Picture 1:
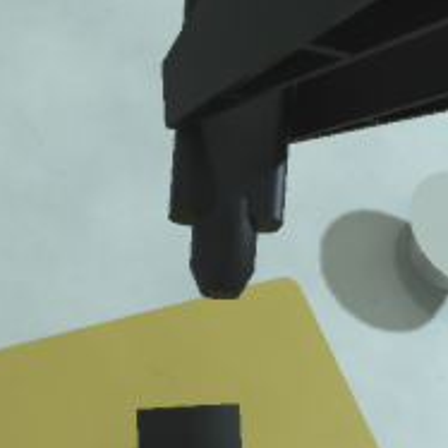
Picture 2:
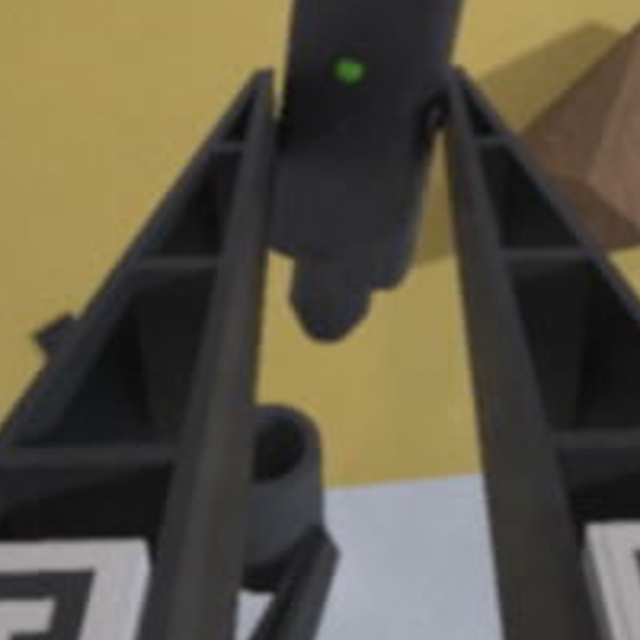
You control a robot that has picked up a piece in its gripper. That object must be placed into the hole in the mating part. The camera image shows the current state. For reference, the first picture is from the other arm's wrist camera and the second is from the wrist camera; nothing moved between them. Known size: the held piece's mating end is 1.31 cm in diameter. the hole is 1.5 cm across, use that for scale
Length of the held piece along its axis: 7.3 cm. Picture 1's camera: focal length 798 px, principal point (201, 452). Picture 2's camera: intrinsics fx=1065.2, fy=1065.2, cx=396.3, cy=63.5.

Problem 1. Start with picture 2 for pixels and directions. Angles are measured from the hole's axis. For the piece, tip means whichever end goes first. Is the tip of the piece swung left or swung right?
It's swung left.
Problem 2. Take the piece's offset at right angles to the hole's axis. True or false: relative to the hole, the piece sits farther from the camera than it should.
True
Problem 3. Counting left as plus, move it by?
11.3 mm
